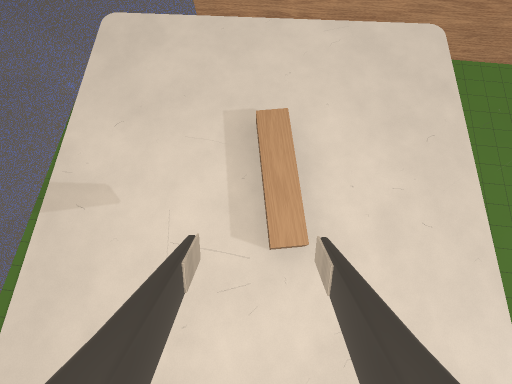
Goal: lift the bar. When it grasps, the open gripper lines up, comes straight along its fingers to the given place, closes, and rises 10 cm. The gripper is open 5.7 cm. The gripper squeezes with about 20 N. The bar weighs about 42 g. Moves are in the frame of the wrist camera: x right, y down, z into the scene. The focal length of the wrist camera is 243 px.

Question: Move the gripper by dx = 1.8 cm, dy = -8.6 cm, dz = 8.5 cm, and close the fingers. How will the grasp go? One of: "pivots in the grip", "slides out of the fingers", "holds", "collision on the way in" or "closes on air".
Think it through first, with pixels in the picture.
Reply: Open fingertips: [244, 121] and [312, 122]
Their height above the table: 3.2 cm
Way in: clear.
Between the pads: nothing. They close 1.1 cm short of it.
Answer: closes on air

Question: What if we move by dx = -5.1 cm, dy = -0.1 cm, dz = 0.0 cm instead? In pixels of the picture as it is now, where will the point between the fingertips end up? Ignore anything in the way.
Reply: [154, 245]

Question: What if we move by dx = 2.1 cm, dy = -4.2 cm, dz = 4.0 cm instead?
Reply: [288, 169]

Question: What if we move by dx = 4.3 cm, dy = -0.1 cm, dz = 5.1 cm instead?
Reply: [318, 228]

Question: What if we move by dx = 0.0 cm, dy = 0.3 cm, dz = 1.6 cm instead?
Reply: [257, 246]

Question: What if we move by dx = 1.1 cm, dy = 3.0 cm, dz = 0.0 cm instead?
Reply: [280, 308]

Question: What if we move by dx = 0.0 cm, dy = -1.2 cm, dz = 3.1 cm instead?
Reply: [257, 216]

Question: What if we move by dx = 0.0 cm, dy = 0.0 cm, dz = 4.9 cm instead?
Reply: [257, 231]

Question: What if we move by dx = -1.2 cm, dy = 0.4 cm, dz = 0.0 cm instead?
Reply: [233, 255]
